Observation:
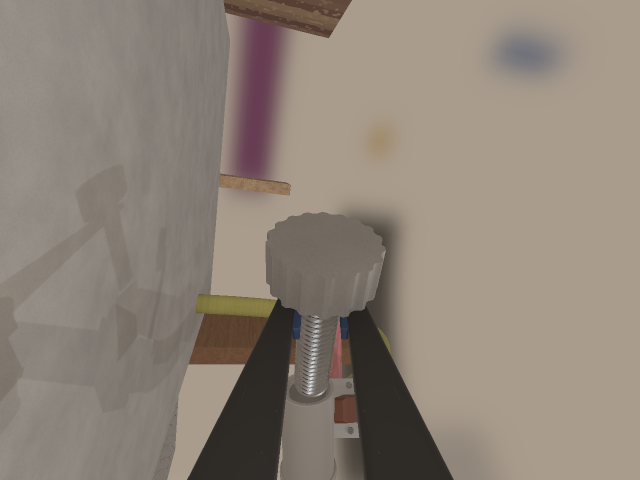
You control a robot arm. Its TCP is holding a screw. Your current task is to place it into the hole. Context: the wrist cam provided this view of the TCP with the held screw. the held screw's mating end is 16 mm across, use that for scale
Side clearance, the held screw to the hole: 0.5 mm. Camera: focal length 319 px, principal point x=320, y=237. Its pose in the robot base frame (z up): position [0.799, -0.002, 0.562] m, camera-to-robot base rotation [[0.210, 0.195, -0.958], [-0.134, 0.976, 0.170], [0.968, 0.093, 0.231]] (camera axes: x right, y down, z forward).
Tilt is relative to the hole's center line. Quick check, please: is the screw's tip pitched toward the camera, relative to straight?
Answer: No
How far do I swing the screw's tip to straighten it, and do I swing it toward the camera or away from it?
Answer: 21°, toward the camera
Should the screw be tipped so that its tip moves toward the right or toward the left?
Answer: Its tip should move toward the right.
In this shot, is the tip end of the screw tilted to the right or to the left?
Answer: It's tilted to the left.
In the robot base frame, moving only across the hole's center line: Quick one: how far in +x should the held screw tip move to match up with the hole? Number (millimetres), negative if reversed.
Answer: -2.5
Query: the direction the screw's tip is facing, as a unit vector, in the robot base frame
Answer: [-0.37, 0.92, 0.13]
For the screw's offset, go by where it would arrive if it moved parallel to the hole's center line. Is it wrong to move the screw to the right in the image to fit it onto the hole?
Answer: Yes
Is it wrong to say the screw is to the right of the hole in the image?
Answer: No
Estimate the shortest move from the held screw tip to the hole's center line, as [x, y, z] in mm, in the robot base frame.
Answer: [-2.5, 0.2, -1.2]
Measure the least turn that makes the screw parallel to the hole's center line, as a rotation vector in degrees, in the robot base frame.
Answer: [0, 3, -21]
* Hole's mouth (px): x=307, y=387
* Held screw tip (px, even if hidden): x=311, y=381
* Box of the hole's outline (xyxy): [289, 375, 326, 399]
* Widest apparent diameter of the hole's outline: 37 px
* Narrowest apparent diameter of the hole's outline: 24 px
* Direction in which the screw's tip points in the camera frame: [-0.08, 0.84, 0.54]
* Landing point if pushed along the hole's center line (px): x=311, y=390
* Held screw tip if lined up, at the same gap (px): x=307, y=378
